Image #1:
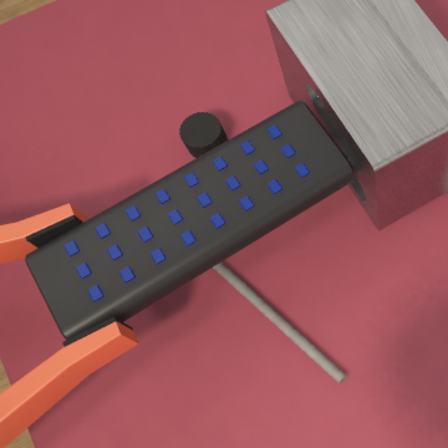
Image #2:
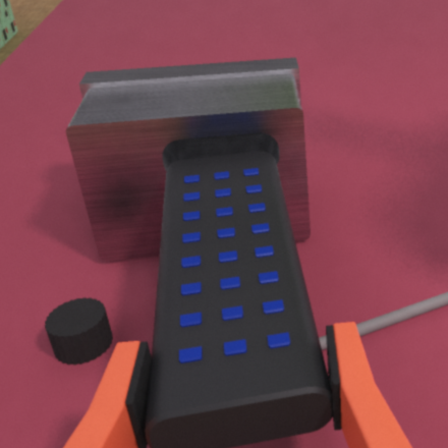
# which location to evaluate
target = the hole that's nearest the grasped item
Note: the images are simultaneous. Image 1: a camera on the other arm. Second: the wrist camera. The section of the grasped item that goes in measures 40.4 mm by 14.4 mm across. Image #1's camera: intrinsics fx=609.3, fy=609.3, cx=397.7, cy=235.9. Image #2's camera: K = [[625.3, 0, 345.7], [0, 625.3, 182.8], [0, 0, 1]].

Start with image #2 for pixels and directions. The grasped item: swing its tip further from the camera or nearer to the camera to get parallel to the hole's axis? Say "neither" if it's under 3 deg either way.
neither
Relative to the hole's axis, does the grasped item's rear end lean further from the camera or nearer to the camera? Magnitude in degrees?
Nearer, 1 deg
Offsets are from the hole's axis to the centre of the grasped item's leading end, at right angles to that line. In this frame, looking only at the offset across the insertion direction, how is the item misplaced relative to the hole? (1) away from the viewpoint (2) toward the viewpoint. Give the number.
1
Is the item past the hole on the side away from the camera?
Yes
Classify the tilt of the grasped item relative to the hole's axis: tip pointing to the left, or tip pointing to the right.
Left
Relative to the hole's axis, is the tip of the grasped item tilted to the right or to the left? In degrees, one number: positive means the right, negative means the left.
-3
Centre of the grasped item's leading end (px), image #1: (328, 139)
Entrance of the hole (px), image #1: (334, 129)
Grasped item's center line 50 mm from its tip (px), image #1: (217, 204)
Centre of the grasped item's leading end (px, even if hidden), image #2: (222, 171)
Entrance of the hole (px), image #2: (221, 156)
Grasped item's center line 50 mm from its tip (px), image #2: (228, 247)
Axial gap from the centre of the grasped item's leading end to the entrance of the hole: 3 mm
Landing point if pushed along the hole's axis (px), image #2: (222, 167)
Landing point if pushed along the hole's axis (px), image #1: (335, 135)
